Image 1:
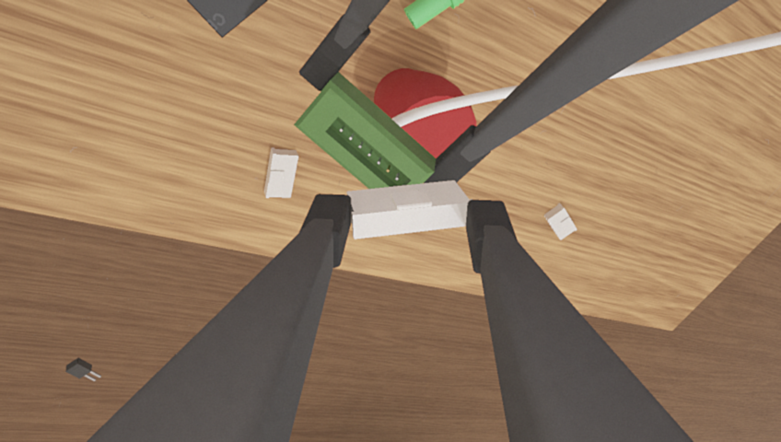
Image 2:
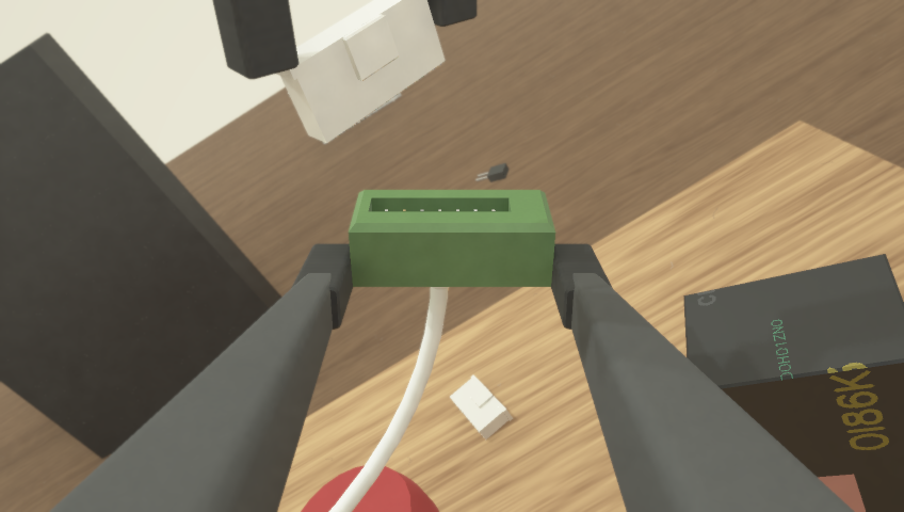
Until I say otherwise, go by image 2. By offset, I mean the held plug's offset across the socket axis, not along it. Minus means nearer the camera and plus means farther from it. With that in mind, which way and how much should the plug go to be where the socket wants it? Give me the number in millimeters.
+6.6 mm

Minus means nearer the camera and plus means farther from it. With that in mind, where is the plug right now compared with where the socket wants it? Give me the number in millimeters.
-6.6 mm

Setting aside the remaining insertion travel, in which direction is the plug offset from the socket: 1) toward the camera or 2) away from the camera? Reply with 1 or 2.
1

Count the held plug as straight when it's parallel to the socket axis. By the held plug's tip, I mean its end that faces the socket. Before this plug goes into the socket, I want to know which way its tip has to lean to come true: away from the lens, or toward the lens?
Toward the lens

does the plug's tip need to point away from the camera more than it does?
no

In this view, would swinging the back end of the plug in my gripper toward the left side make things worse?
Yes

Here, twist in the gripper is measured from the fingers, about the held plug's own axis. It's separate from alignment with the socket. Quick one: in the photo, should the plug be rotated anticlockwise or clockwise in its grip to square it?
It should be rotated clockwise in its grip.

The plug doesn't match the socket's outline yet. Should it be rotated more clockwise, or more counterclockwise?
It should be rotated more clockwise.

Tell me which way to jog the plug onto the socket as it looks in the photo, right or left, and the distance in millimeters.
Right, 12.5 millimeters

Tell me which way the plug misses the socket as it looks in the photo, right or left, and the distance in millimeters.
Left, 12.5 millimeters
